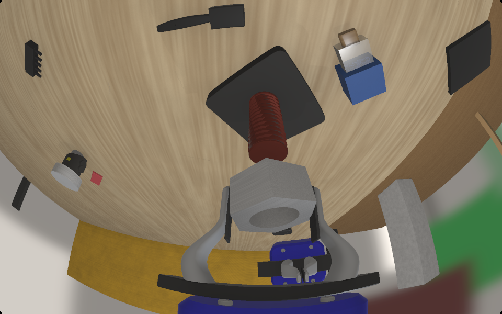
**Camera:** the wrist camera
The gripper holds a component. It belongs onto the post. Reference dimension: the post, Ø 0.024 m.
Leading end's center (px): (268, 184)
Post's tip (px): (268, 155)
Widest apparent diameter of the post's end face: 37 px
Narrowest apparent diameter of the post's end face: 23 px
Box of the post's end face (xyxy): [249, 142, 286, 165]
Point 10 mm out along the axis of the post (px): (269, 169)
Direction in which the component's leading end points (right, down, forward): [-0.08, -0.73, 0.68]
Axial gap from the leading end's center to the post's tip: 18 mm
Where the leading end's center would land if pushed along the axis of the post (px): (267, 158)
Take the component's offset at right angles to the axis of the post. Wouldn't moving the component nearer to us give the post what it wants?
Yes
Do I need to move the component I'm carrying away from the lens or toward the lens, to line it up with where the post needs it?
I need to move it toward the lens.
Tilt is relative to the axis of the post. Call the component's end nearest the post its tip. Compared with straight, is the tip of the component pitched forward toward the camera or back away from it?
The tip is pitched back away from the camera.
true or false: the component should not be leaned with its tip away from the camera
true
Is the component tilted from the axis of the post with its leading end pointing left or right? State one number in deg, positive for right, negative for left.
-5.4
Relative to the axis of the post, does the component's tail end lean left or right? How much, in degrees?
Right, 5.4°
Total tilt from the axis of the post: 6.5°
